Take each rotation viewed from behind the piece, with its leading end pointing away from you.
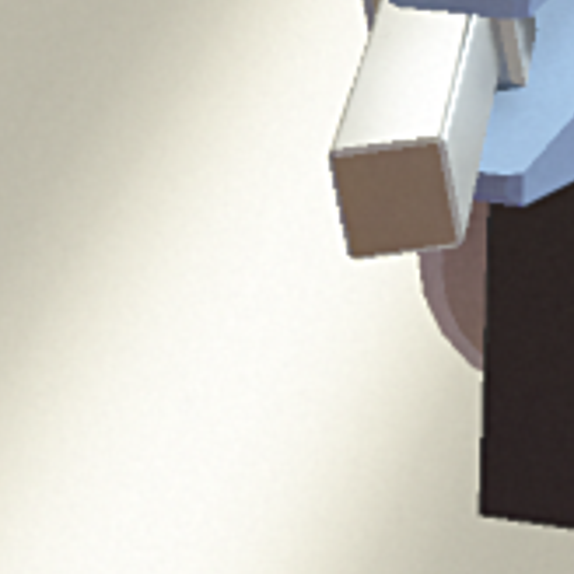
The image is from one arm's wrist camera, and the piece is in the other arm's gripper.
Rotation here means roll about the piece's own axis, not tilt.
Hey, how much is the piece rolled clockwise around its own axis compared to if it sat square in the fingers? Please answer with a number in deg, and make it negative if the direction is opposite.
12.2
